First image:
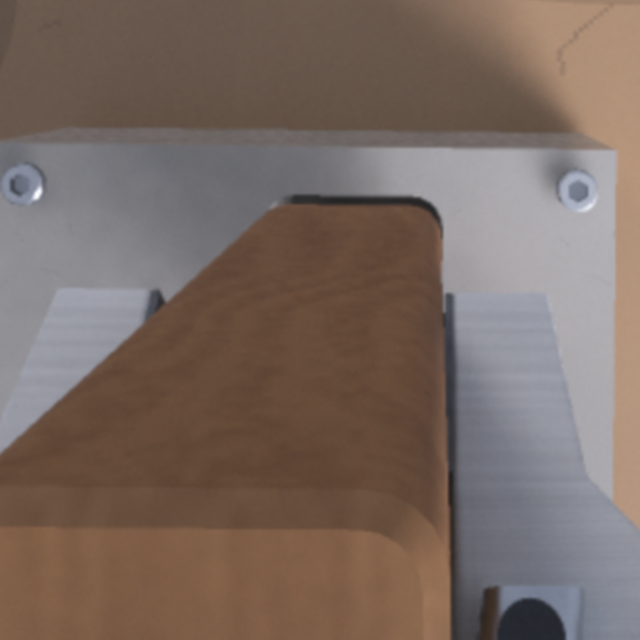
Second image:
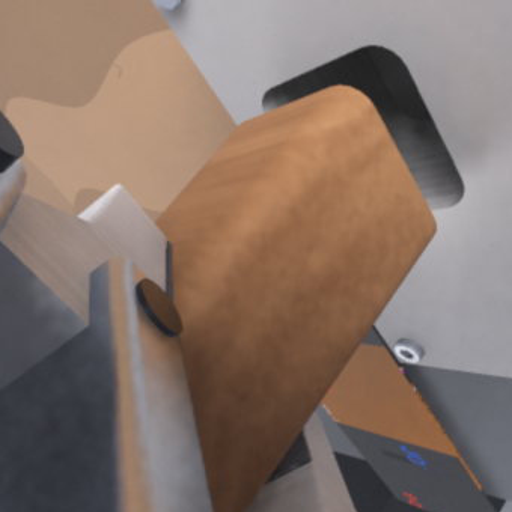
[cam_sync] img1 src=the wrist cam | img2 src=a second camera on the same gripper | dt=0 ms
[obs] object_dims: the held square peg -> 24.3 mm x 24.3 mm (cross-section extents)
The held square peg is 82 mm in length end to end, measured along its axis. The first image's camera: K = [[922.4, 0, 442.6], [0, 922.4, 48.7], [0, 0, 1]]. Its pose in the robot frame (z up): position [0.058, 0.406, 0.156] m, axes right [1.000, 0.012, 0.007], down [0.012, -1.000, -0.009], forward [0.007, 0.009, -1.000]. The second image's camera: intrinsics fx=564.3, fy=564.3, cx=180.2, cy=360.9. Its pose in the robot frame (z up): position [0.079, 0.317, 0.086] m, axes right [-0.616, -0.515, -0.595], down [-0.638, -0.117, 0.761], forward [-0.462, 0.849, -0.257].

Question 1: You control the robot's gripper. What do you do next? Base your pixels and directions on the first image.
It's lined up and straight, so push it straight in.
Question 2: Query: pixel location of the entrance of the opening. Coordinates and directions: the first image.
[352, 285]
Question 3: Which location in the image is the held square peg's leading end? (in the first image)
[348, 296]
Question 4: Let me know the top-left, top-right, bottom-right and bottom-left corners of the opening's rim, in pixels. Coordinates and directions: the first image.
[263, 194], [443, 196], [441, 376], [261, 374]
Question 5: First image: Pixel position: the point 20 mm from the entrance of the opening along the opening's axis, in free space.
[336, 327]
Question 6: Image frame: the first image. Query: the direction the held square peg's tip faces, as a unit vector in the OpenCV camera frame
[-0.01, 0.01, 1.00]
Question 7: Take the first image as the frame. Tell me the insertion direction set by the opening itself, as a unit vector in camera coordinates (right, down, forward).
[-0.01, 0.01, 1.00]
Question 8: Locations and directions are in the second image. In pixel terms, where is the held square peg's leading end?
[335, 175]
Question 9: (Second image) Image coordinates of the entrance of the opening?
[356, 147]
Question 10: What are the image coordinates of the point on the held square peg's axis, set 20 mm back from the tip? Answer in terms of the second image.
[252, 280]
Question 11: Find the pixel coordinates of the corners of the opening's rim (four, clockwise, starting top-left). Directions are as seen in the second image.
[251, 96], [391, 33], [474, 204], [333, 222]
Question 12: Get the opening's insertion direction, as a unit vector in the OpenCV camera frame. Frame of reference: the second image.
[0.60, -0.76, 0.26]
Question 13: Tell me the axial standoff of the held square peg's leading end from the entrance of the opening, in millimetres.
5.7 mm
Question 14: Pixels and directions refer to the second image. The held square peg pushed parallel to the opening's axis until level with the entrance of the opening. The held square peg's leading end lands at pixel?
[356, 147]
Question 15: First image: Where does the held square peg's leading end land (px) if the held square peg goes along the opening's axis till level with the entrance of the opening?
[352, 285]
